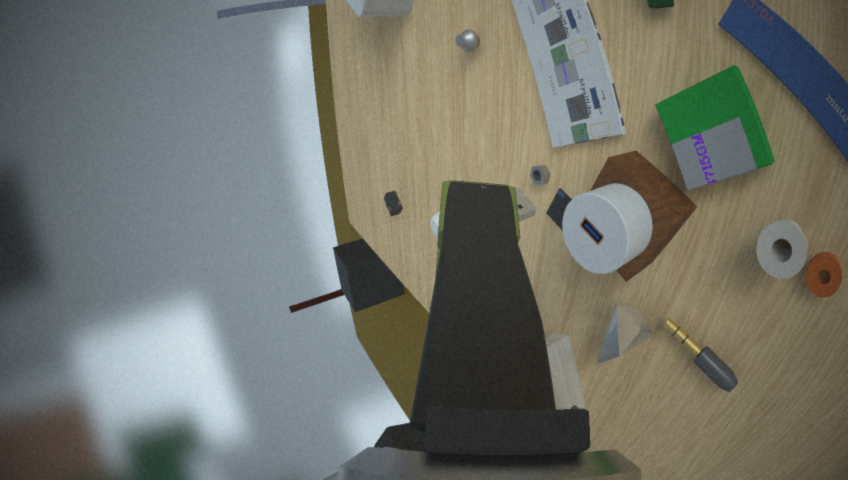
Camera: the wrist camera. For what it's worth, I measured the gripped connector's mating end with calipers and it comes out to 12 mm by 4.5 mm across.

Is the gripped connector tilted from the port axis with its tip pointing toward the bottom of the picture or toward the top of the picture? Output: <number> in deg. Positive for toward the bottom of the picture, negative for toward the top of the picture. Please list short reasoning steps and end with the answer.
Tip at (526, 201)
10 mm back along its center line: (505, 209)
If it were straight, that would be at (507, 207)
The difference has a component of 0.9 px toward the bottom of the picture
At about 2.73 px/mm, that's 0.9 / 2.73 = 0.3 mm
Its rear end leans asin(0.3 / 10) = 2° that way, so its tip points toward the top of the picture
=> -2

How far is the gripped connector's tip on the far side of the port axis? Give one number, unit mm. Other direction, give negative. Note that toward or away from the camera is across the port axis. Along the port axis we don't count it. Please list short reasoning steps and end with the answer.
Tip at (526, 201), port at (591, 230)
Gap along the axis ≈ 38.8 mm
Pushed straight in, it lands at (586, 182)
Its miss has a component of 12.4 px nearer to the camera
Scale that way ≈ 1.66 px/mm
Offset = 12.4 / 1.66 = 7.5 mm
=> -7.5

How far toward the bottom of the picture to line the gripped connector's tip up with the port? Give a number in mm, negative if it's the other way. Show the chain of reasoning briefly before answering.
Tip at (526, 201), port at (591, 230)
Gap along the axis ≈ 38.8 mm
Pushed straight in, it lands at (586, 182)
Its miss has a component of 47.0 px toward the top of the picture
Scale that way ≈ 2.2 px/mm
Offset = 47.0 / 2.2 = 21.4 mm
=> 21.4

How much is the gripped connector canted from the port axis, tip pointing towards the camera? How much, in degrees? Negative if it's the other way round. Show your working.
If it were straight, the gripped connector would be seen about 48° from end-on
It's seen about 58° from end-on
Its rear end leans 58 - 48 = 10° further from the camera, so its tip points nearer to the camera
=> 10

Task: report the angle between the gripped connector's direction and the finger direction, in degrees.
59°

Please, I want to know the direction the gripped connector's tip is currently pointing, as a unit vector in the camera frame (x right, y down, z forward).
[0.90, -0.34, 0.27]

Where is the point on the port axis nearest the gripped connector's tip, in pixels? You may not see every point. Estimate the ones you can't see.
(534, 257)
